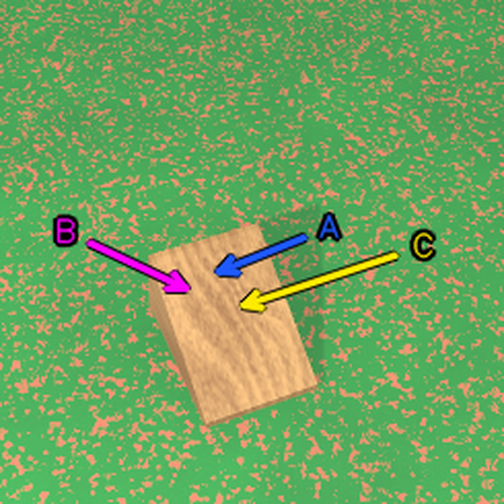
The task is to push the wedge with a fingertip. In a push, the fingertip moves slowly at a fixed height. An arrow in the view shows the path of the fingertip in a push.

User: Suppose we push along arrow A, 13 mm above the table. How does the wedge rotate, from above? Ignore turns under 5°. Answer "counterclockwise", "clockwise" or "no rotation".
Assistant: counterclockwise
